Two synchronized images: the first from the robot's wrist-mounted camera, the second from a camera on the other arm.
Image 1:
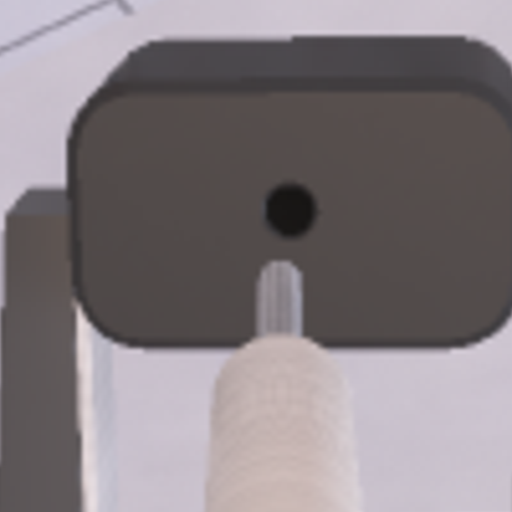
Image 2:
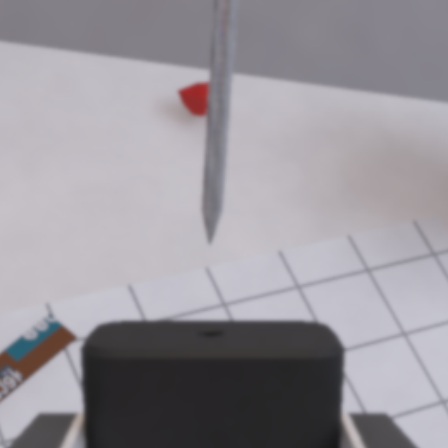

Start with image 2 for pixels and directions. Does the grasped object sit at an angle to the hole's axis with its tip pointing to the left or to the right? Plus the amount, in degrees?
3.9° left
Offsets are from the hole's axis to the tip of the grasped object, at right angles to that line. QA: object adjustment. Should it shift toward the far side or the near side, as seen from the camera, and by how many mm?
Far side, 1.7 mm
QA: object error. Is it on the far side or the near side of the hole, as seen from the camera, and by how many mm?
Near side, 1.7 mm
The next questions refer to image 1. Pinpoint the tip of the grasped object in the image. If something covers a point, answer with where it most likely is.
[279, 266]
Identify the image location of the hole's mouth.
[289, 211]
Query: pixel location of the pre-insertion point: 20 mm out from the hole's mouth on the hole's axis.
[271, 266]
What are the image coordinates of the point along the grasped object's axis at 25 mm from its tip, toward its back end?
[280, 358]
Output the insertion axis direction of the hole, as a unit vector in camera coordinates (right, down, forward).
[0.07, -0.38, 0.92]
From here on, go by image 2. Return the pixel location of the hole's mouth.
[209, 332]
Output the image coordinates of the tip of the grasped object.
[209, 244]
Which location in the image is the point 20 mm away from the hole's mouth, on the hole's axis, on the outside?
[209, 174]
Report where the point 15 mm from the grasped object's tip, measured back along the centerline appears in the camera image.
[218, 118]
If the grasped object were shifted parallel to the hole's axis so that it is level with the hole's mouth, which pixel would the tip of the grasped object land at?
[209, 335]
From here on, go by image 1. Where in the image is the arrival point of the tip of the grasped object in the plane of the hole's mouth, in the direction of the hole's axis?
[290, 234]
